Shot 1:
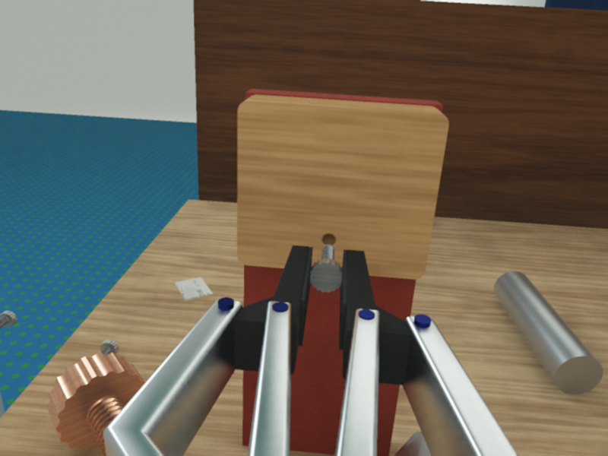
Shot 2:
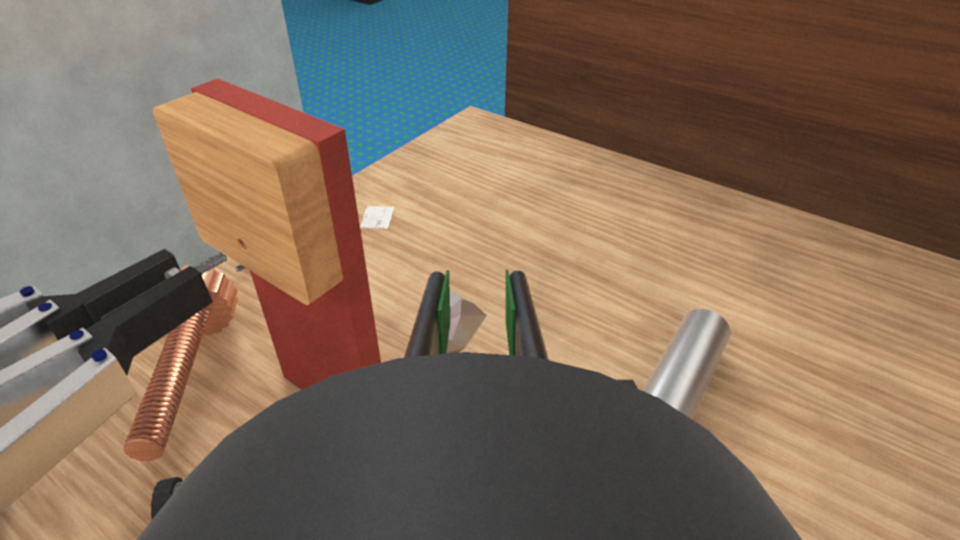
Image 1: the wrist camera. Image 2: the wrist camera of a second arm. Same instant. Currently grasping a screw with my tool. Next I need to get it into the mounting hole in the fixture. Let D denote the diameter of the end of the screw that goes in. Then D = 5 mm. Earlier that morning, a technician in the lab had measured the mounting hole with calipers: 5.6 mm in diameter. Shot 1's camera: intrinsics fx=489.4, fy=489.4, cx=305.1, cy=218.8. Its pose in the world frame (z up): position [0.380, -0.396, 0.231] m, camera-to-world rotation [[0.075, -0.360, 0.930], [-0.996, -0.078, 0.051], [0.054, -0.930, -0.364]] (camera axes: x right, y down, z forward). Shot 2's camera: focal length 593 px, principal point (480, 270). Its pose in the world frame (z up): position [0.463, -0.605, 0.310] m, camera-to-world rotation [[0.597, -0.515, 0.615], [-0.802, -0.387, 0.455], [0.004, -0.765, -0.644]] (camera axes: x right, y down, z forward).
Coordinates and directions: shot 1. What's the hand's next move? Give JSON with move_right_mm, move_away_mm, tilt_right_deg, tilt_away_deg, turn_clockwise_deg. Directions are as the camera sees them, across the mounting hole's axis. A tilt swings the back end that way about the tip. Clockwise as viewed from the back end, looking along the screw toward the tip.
{"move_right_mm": -0.1, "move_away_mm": 0.2, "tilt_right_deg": 0, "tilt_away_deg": 0, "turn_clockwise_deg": 0}
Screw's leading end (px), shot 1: (328, 249)
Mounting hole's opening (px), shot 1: (328, 240)
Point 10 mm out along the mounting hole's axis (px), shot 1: (328, 250)
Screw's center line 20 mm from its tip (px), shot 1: (326, 272)
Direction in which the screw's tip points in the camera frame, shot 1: [0.08, -0.36, 0.93]
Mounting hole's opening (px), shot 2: (242, 245)
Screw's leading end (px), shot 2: (223, 255)
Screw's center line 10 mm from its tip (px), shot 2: (203, 267)
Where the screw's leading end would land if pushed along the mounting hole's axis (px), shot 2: (242, 245)
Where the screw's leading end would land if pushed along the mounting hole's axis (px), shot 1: (329, 240)
